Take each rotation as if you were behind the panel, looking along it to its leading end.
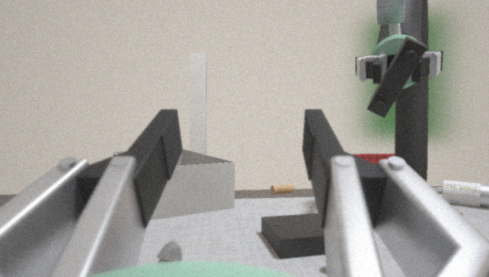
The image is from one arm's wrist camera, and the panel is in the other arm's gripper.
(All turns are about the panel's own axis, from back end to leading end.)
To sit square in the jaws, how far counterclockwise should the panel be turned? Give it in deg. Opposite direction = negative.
-29.0

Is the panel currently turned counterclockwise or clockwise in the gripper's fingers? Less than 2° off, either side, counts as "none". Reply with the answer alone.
counterclockwise
